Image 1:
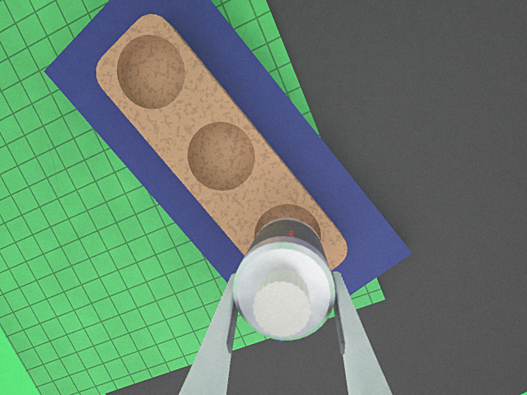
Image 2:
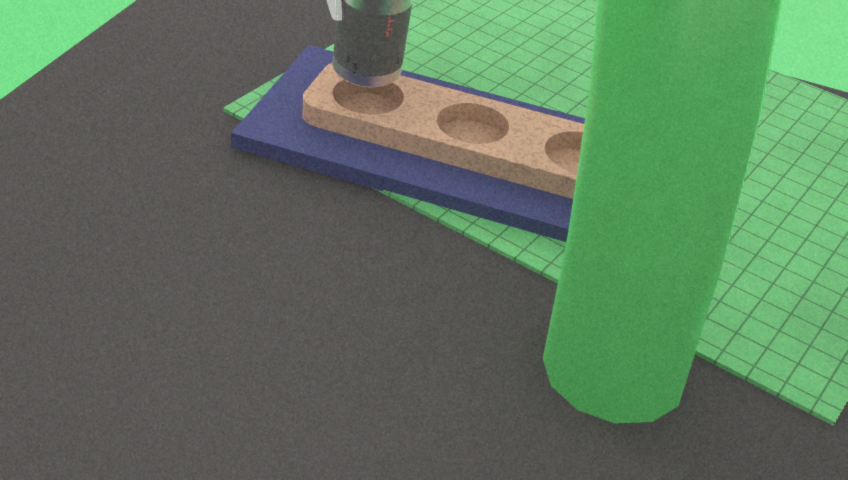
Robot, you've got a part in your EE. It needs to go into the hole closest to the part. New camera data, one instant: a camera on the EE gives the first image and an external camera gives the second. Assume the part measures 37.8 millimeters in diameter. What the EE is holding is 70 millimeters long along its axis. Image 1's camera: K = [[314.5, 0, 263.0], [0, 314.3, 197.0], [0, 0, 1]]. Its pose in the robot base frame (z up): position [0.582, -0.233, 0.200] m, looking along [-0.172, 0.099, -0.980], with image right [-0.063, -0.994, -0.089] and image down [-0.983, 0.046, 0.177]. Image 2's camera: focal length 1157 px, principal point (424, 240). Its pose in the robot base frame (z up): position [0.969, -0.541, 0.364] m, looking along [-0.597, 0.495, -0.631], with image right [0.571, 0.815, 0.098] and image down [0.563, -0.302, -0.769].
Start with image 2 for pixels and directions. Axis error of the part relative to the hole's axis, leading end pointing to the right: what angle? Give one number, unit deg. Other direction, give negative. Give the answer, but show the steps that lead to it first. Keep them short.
Leading end at (366, 68)
30 mm back along its center line: (373, 21)
If it were straight, that would be at (370, 19)
The difference has a component of 2.8 px to the right
At about 1.9 px/mm, that's 2.8 / 1.9 = 1.5 mm
Its tail end leans asin(1.5 / 30) = 3° that way, so its leading end points to the left
Answer: -3
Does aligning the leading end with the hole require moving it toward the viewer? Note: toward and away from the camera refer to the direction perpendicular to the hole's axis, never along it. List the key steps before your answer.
Image 2: leading end at (366, 68), hole at (368, 94)
Image 1: leading end at (287, 251), hole at (287, 236)
Let g be the gap along the axis, d the offset away from image 2's camera, and s the offset to the right in image 2
s ≈ -2.1 mm
In image 2 it looks 13.7 mm out along the axis: 0.85 g + 0.53 d = 13.7
In image 1 it looks 7.8 mm out along the axis: 0.3 g + 0.83 d - 0.47 s = 7.8
Solving: g = 14.2 mm, d = 3.1 mm
Answer: yes
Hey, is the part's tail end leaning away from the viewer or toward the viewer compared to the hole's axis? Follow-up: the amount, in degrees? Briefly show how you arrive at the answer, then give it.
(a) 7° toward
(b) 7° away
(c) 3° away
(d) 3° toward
If it were straight, the part would be seen about 59° from end-on
It's seen about 56° from end-on
Its tail end leans 59 - 56 = 3° toward the viewer, so its leading end points away from the viewer
Answer: d
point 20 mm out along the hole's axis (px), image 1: (286, 248)
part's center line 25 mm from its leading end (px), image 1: (285, 265)
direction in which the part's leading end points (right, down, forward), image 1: [0.10, -0.10, 0.99]
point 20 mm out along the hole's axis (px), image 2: (370, 63)
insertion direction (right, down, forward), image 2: [-0.10, 0.77, 0.63]
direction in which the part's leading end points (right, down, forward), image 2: [-0.15, 0.73, 0.67]
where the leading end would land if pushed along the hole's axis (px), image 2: (364, 91)
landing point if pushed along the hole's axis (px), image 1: (287, 242)
